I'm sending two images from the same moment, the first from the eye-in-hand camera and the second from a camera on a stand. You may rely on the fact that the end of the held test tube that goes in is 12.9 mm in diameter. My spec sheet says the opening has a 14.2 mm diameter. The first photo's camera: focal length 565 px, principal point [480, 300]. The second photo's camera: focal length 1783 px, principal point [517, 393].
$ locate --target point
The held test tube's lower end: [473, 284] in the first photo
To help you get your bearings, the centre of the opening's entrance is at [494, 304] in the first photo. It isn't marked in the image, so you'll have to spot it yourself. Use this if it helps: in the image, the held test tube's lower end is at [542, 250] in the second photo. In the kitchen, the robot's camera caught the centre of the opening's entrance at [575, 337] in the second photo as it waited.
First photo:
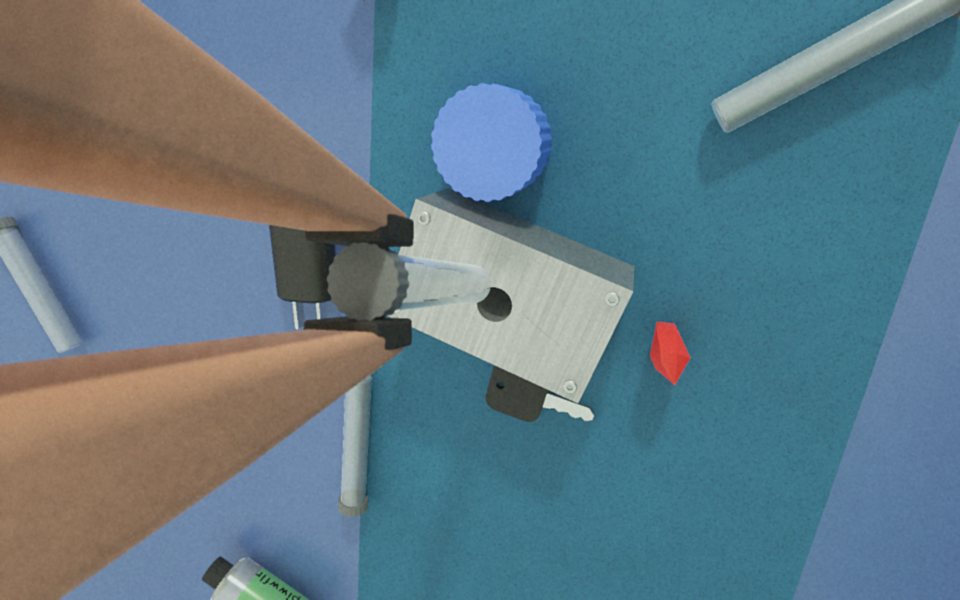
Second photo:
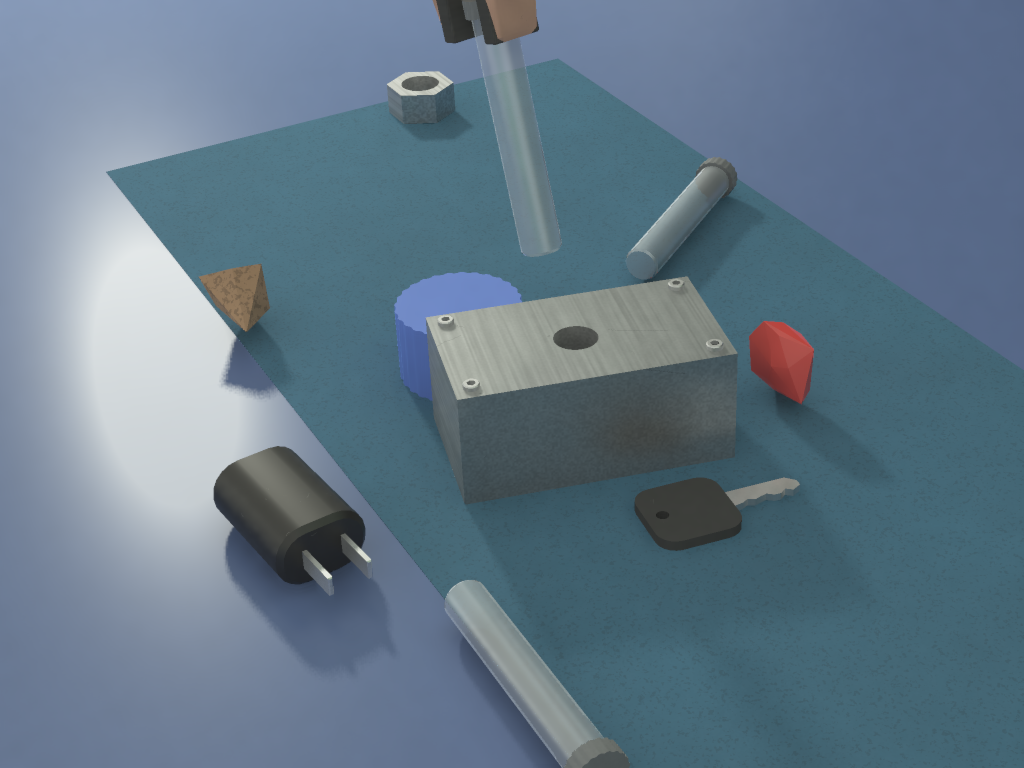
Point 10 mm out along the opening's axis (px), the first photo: [487, 312]
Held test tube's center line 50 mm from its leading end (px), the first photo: [416, 282]
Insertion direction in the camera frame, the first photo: [0.26, -0.29, 0.92]
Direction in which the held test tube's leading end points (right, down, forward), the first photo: [0.27, -0.02, 0.96]
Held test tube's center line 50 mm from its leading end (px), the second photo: [508, 92]
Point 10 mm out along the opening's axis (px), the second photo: [574, 310]
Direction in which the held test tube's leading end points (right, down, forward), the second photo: [0.20, 0.92, 0.34]
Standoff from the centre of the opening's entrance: 0.025 m
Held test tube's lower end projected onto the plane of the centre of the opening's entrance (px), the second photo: [545, 319]
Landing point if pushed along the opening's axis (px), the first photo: [491, 266]
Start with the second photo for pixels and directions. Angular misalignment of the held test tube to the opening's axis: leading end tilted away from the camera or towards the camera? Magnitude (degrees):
Towards, 13°
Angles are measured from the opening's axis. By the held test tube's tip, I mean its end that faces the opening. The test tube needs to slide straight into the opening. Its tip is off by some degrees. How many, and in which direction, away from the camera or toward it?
13 degrees, toward the camera.
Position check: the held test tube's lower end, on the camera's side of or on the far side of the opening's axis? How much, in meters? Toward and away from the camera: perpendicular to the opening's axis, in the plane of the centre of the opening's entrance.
Far side, 0.012 m
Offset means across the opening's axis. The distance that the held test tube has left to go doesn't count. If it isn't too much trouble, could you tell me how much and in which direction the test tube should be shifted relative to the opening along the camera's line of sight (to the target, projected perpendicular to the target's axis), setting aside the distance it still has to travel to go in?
12 mm toward the camera
